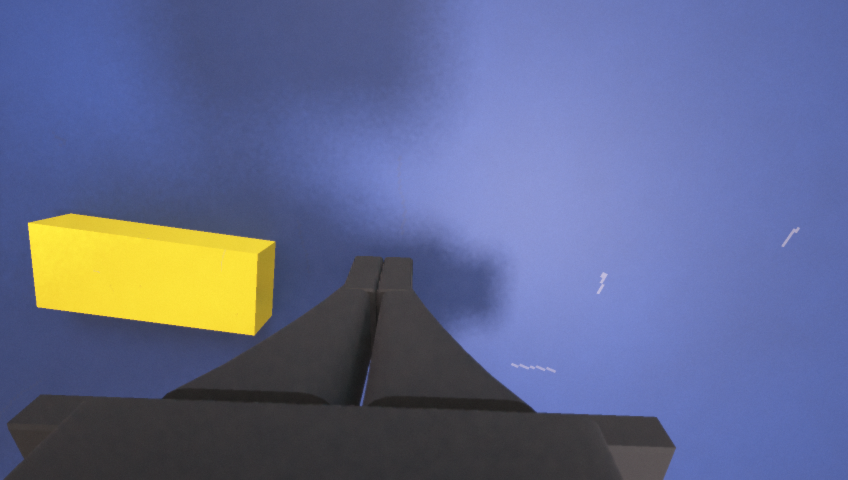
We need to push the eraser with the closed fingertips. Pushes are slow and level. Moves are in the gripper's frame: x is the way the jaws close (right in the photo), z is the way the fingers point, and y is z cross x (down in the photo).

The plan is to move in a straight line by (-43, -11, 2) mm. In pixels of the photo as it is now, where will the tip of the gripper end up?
(212, 242)

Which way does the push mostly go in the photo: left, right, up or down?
left

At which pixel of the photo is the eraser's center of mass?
(160, 273)

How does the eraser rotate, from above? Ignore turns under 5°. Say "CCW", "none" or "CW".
CCW
